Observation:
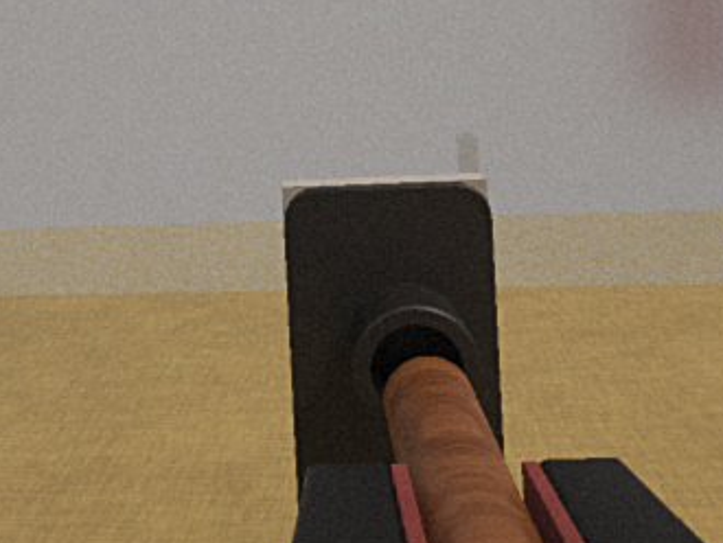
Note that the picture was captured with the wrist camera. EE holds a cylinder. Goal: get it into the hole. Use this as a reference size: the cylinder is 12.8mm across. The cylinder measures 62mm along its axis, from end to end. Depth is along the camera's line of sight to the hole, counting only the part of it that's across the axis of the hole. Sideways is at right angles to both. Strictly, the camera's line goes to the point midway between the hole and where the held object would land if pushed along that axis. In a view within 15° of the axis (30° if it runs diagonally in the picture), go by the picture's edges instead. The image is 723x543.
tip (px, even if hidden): (426, 395)
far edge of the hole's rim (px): (433, 414)
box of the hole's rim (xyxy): [370, 324, 463, 416]
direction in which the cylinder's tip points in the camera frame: [0.06, -0.04, 1.00]
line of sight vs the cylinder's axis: 21.5°
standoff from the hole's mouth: 2 mm
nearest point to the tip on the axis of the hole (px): (418, 375)
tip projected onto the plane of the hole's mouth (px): (425, 390)
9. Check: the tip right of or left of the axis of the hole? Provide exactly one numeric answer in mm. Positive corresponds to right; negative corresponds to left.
0
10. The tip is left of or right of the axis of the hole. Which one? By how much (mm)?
0 mm
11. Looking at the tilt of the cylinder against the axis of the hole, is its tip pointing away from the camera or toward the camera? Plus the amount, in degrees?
toward, 2.5°
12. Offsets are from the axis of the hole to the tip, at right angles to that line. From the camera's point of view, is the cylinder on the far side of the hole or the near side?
The far side
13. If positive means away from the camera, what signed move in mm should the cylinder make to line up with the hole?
-3 mm
